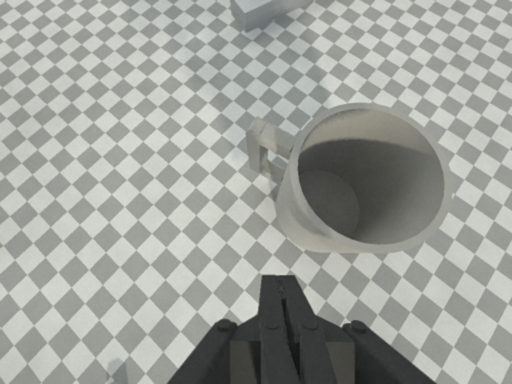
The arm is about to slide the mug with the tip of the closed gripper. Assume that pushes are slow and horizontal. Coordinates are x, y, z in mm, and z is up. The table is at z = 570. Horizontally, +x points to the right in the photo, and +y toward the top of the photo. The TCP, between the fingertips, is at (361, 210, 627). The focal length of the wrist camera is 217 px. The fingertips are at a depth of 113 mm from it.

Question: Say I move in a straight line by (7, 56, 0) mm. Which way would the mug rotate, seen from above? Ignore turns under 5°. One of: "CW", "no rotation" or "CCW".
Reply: CW
